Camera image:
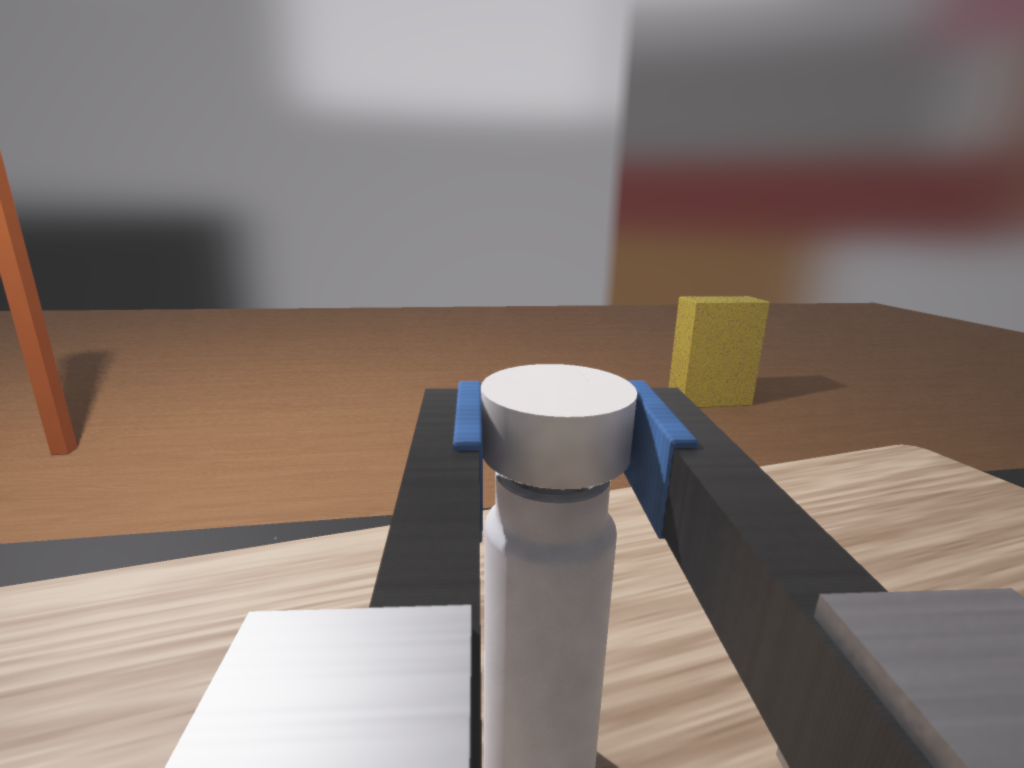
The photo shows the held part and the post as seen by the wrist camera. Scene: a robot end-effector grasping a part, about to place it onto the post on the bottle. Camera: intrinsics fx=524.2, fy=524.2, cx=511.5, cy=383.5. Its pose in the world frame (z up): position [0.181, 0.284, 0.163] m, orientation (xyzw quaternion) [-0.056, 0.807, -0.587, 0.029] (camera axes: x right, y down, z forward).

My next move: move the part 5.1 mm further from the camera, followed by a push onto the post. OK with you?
Yes. It's already straight, so go ahead.

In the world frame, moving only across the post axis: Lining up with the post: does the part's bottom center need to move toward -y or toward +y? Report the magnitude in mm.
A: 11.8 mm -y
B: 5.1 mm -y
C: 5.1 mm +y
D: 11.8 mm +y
B

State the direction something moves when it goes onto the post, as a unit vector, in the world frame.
[0.00, 0.00, -1.00]

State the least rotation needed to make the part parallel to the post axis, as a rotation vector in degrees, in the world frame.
[1, 0, 0]

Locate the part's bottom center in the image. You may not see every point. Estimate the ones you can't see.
[555, 451]

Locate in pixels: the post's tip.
[552, 471]

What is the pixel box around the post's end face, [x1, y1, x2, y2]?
[498, 448, 608, 499]

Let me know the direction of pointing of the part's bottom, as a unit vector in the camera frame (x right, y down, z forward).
[-0.02, 0.94, 0.33]

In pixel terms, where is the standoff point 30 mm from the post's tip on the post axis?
[558, 354]

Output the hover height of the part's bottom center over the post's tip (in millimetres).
7.7

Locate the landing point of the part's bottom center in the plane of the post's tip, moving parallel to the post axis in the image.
[553, 481]
